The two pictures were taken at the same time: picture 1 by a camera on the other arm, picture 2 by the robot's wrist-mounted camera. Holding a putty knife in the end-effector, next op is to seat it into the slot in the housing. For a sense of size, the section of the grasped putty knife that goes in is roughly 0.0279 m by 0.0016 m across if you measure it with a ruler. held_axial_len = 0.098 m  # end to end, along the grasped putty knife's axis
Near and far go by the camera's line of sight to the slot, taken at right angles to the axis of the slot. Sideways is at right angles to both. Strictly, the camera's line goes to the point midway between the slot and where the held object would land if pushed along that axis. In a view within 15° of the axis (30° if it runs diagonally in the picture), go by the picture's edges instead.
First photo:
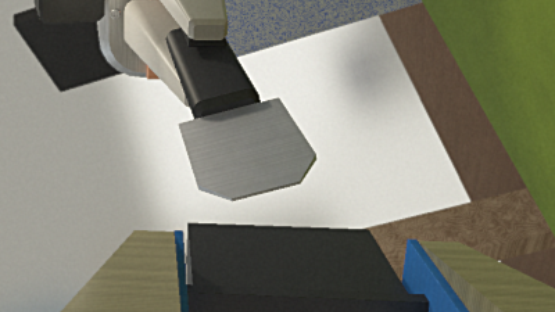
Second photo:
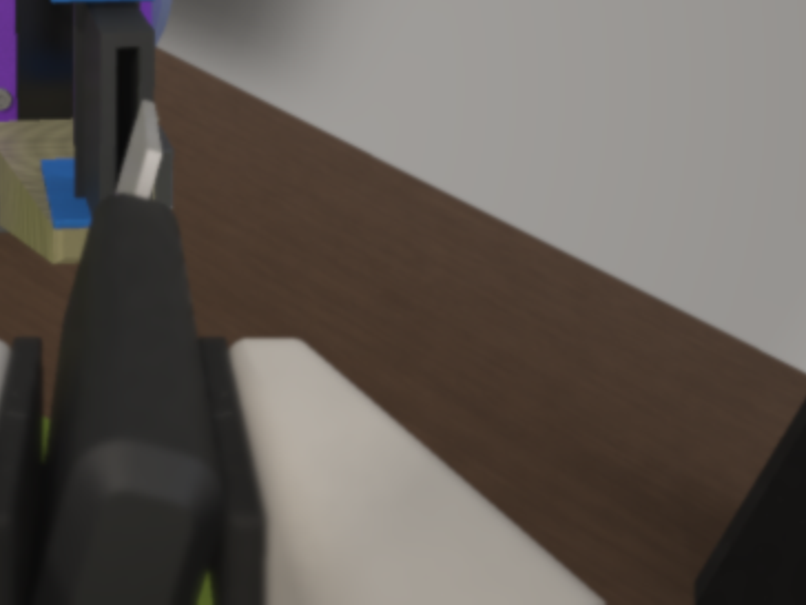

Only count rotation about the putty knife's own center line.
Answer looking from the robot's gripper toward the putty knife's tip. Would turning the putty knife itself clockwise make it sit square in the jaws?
no

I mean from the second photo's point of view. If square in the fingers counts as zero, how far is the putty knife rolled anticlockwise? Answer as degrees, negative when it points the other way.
-15
